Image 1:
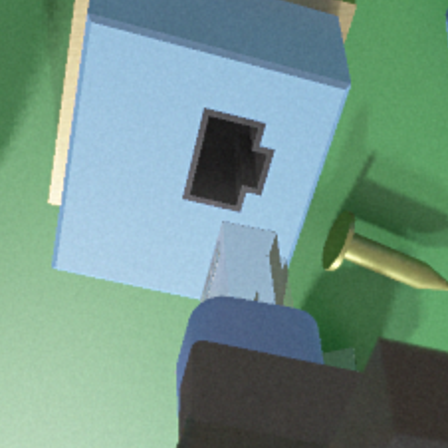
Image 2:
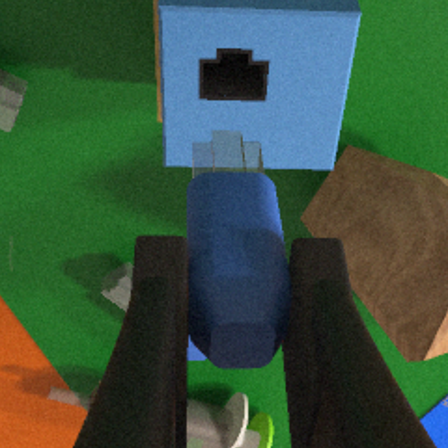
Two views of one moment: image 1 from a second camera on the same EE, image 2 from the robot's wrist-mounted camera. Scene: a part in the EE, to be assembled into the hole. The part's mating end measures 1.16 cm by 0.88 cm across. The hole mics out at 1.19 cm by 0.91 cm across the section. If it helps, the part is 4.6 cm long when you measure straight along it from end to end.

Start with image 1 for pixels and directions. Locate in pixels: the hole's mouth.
(223, 162)
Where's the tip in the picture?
(236, 266)
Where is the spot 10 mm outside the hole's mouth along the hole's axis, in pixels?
(223, 201)
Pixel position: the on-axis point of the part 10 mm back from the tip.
(242, 319)
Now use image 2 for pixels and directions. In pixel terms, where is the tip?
(225, 158)
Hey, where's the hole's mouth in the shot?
(233, 80)
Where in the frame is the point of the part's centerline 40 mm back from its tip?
(239, 317)
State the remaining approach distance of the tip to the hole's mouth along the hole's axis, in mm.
27.6 mm
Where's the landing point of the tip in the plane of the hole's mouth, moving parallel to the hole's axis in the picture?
(222, 76)
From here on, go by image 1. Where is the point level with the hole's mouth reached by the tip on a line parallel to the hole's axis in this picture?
(232, 149)
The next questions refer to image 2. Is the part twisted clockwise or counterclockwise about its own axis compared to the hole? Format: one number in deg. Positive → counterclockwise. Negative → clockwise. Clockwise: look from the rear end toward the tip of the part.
0
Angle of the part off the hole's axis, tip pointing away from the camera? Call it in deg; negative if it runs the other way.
3
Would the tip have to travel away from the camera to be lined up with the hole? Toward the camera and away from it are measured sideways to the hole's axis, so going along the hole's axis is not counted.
yes
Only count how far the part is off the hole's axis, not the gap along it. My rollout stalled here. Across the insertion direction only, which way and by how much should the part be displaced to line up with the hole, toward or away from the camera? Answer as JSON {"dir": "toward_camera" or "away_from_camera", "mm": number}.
{"dir": "away_from_camera", "mm": 1.0}
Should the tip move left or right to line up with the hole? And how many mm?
right, 2.1 mm
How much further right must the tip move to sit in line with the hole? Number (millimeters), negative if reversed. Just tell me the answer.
2.1
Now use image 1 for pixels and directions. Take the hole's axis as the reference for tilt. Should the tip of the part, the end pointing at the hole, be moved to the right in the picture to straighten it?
Yes
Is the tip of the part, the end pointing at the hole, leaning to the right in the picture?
No
